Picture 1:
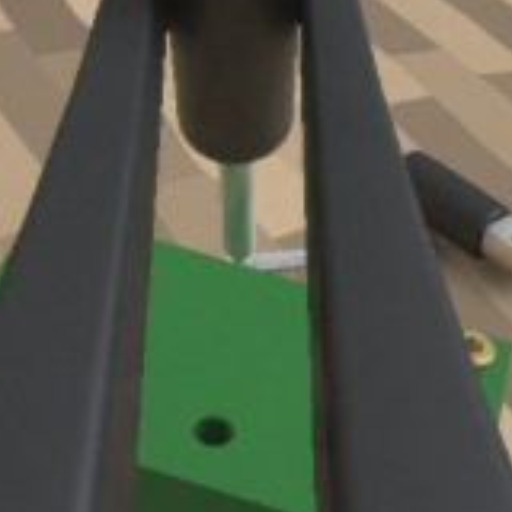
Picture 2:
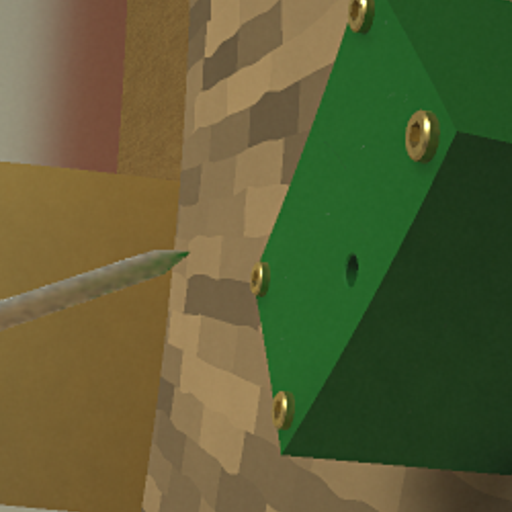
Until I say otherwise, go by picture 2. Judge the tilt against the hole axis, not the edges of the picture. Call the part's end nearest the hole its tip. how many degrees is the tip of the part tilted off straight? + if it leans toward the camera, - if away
-24.2°
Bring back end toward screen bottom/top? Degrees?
Toward screen top, 20.1°
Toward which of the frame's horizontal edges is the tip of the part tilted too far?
Toward the top edge
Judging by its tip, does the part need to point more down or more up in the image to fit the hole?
down
